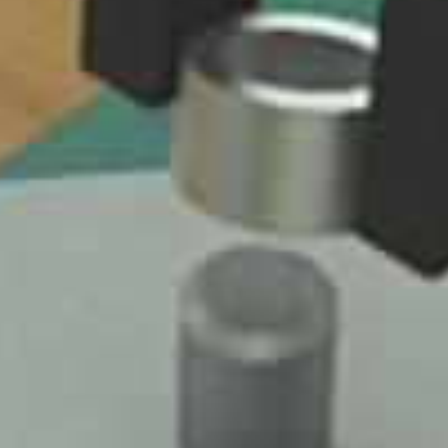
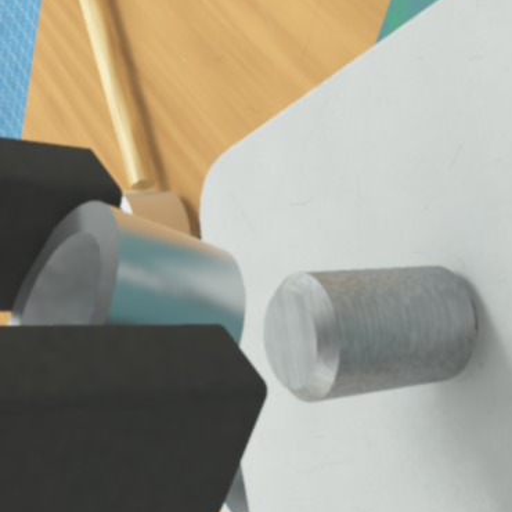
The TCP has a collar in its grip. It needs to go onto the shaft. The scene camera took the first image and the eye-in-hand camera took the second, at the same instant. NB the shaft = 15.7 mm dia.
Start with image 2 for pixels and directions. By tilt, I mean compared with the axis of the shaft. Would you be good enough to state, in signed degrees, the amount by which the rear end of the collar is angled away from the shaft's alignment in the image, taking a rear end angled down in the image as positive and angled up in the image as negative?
-21°
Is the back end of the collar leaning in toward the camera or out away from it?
toward
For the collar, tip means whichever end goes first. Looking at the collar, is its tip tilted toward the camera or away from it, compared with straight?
away
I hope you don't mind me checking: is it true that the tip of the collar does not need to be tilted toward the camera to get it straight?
No
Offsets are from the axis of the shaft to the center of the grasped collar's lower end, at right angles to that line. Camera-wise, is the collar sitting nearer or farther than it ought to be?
nearer
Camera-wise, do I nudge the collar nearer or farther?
farther
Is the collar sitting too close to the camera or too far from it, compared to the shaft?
Too close
